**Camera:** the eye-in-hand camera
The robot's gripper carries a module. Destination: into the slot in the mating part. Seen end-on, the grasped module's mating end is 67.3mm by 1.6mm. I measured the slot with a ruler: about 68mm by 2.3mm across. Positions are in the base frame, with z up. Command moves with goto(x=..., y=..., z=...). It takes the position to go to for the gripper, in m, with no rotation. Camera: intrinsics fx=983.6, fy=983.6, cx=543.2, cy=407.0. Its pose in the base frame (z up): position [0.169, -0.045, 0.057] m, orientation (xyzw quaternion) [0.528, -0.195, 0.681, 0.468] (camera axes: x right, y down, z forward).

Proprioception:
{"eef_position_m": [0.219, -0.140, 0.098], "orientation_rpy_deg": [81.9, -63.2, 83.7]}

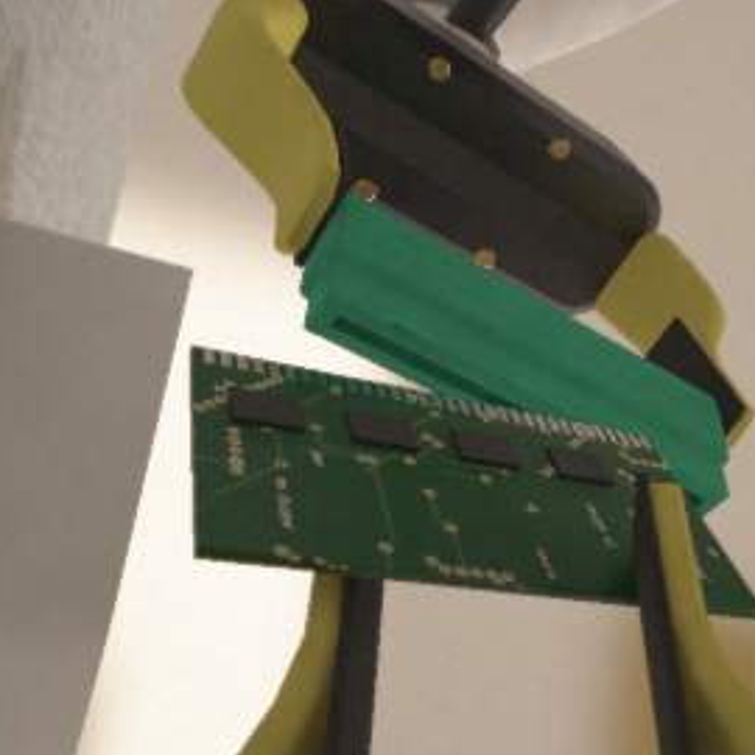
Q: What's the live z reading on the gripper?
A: 0.098
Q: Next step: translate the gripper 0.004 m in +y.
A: goto(x=0.219, y=-0.136, z=0.098)
